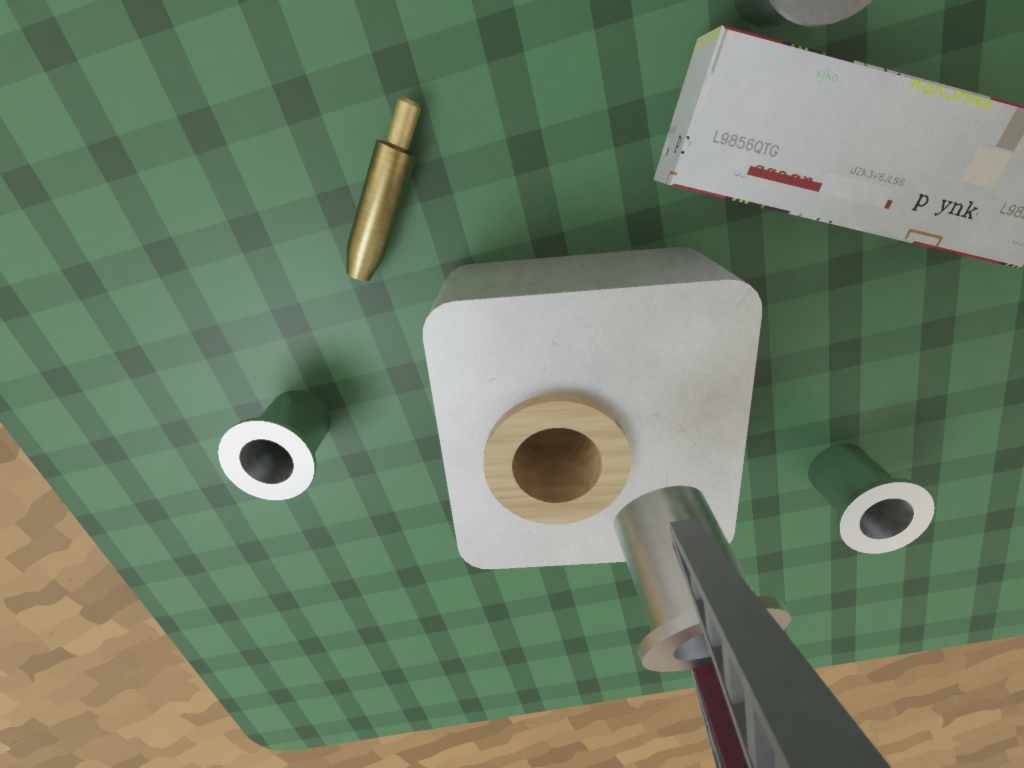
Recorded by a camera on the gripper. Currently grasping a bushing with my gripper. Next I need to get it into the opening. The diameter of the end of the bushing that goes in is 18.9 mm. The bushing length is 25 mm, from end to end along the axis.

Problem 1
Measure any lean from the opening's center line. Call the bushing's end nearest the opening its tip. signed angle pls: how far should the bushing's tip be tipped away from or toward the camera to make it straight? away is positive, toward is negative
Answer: +21°
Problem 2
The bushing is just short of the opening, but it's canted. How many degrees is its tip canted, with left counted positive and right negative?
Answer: +6°
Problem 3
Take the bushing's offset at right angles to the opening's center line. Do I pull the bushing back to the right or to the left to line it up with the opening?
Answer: left
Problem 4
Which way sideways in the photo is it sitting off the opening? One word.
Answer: right
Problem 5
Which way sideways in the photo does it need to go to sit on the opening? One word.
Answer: left
